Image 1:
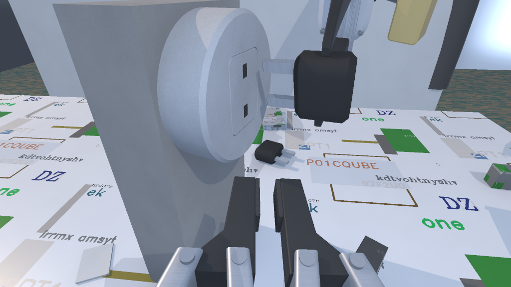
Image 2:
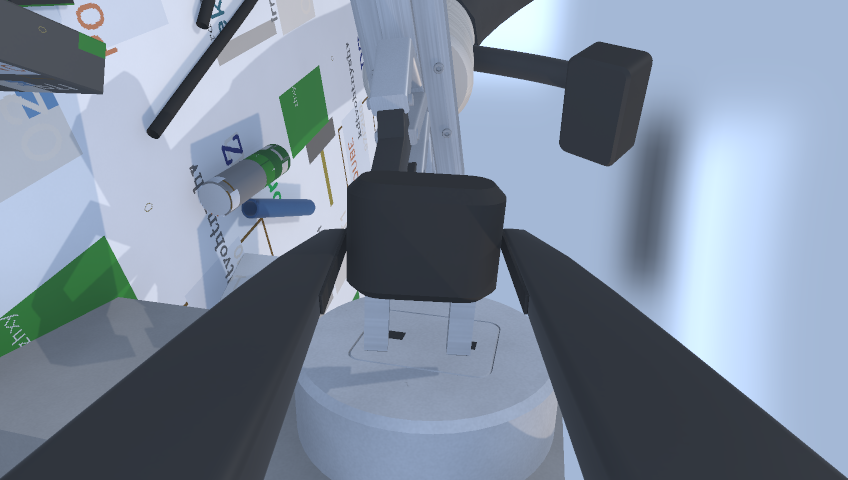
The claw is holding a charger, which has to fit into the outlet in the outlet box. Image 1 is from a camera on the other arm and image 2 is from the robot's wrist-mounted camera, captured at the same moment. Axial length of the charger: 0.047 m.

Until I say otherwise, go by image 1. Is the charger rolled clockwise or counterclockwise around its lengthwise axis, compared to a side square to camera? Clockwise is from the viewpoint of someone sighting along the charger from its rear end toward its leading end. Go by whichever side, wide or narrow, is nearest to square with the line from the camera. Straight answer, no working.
Counterclockwise

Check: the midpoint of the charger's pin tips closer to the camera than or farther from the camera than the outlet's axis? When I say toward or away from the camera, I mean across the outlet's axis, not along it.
Farther

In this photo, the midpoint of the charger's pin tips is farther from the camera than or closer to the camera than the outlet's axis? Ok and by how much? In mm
14 mm farther

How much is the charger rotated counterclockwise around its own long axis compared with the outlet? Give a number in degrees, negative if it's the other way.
13

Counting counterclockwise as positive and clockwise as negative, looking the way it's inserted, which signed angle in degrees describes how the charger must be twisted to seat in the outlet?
-13°
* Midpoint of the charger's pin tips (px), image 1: (265,83)
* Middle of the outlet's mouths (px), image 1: (245,91)
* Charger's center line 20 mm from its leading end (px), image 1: (300,86)
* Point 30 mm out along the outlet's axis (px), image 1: (300,99)
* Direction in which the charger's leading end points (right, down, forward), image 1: [-0.92, -0.15, 0.35]
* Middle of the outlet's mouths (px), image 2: (428,339)
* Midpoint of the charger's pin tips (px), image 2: (417,350)
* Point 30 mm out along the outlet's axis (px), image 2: (430,245)
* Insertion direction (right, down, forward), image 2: [-0.02, 0.95, 0.31]
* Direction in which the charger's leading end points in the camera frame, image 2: [-0.06, 0.93, 0.35]
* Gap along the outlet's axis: 5 mm
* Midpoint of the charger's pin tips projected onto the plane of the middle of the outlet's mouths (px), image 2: (416,367)
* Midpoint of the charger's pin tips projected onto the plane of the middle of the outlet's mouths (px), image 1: (257,82)

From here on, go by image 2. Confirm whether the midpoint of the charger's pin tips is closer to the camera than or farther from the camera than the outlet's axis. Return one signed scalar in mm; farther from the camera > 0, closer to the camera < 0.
-15

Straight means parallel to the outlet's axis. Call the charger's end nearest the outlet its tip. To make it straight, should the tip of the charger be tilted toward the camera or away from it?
The tip should be tilted 2° toward the camera.
